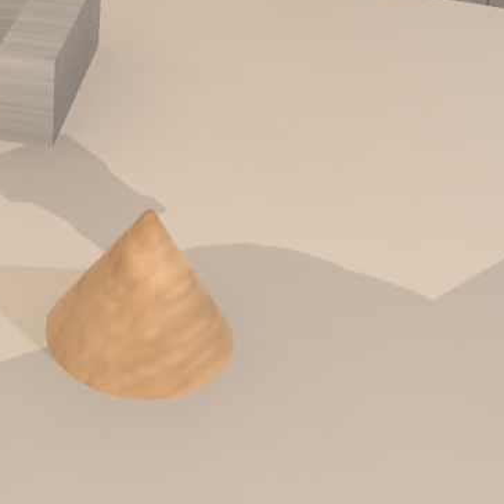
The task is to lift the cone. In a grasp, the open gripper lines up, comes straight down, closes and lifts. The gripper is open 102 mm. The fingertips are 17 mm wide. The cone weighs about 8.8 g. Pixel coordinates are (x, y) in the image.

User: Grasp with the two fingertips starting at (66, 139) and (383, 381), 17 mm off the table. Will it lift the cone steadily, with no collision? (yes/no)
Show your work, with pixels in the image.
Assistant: Way in: clear.
The fingers overlap it by 4 mm from their tips.
They meet a corner or a slope.
That's too steep for friction to hold.
Answer: no
